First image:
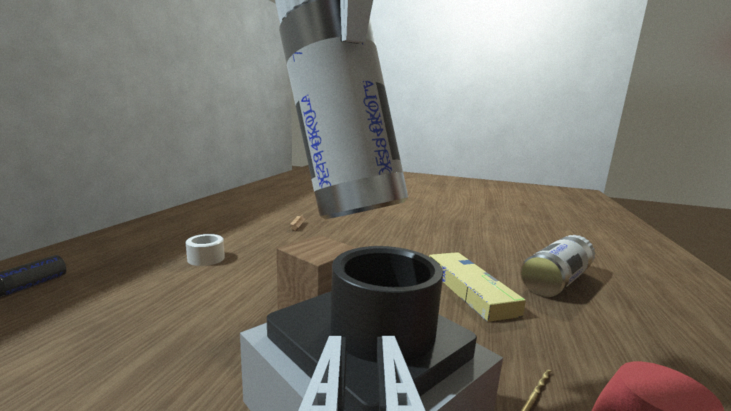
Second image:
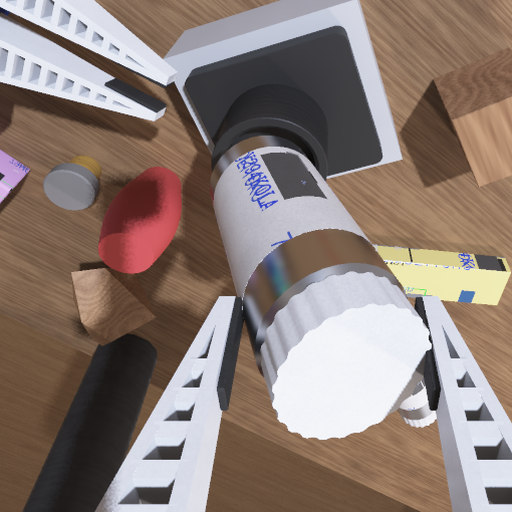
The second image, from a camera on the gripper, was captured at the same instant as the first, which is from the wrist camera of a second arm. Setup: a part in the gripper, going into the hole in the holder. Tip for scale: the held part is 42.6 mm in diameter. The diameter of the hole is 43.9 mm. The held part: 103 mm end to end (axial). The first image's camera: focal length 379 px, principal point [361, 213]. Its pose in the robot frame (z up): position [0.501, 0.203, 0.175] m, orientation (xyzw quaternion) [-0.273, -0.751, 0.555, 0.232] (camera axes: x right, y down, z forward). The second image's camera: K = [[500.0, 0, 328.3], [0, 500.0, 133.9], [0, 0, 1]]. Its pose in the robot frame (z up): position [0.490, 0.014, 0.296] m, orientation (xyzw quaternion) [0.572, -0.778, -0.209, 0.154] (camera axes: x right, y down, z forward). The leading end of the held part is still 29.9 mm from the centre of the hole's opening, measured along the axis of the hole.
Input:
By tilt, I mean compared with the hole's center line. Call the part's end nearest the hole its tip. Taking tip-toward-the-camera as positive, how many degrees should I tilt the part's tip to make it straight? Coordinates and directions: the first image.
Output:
-14 degrees
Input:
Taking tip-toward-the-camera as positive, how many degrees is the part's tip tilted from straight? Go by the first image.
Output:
14 degrees
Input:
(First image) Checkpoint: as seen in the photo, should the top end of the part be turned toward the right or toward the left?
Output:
right
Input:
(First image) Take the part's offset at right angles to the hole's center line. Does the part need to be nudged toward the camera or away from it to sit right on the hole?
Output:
Away from it
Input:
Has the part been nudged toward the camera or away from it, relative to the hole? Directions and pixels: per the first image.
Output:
Toward it
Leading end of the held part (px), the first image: [364, 210]
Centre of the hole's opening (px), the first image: [387, 265]
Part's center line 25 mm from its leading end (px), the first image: [353, 158]
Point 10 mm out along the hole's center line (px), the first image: [388, 247]
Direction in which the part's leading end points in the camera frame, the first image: [0.21, 0.98, 0.02]
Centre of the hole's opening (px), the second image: [269, 169]
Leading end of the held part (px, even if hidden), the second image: [261, 181]
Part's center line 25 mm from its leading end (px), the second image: [275, 211]
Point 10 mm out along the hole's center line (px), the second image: [267, 181]
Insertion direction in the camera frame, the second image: [0.00, -0.50, 0.86]
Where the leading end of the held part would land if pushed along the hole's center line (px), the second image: [268, 144]
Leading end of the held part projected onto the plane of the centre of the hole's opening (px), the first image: [361, 268]
